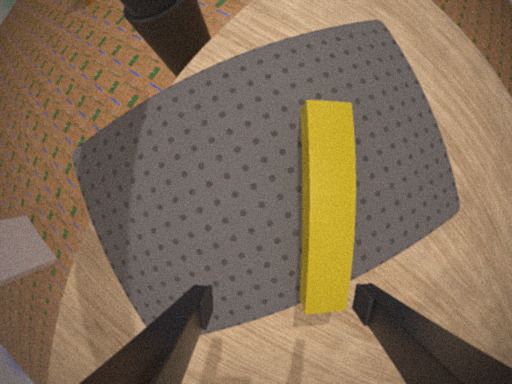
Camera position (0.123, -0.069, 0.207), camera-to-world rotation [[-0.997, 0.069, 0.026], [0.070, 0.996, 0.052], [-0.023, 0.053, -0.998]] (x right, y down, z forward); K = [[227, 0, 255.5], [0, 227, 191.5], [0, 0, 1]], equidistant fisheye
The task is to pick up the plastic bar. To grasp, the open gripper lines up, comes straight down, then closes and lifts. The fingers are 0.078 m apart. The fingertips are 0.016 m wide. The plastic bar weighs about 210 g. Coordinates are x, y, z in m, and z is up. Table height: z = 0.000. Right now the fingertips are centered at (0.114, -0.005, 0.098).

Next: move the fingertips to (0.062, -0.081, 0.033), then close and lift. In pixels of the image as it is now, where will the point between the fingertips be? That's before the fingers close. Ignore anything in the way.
(336, 160)

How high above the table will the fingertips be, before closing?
0.033 m

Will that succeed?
No.

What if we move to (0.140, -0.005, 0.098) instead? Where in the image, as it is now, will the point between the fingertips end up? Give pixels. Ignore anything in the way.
(236, 302)

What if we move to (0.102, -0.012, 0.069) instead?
(298, 266)

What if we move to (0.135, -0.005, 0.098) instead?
(245, 302)

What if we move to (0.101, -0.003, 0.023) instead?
(291, 256)
